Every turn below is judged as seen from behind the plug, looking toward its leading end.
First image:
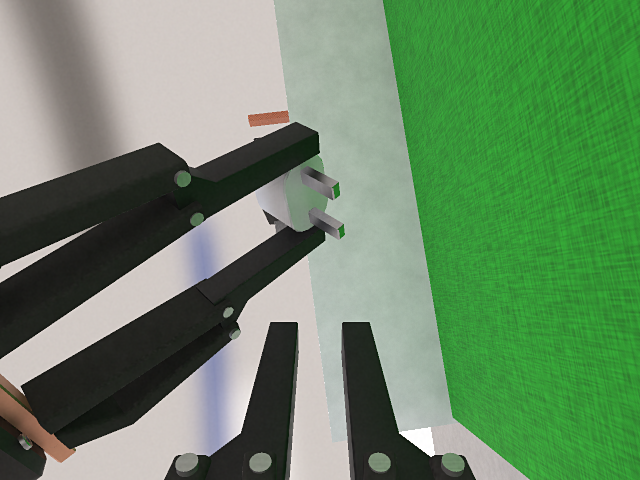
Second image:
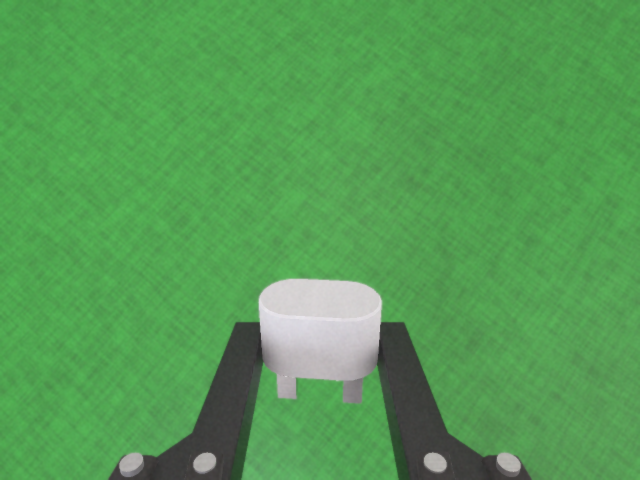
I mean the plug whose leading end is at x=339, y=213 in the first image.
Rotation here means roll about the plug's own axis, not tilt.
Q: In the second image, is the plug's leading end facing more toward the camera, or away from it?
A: Away
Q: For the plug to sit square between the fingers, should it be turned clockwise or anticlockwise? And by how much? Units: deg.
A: Anticlockwise, 6°
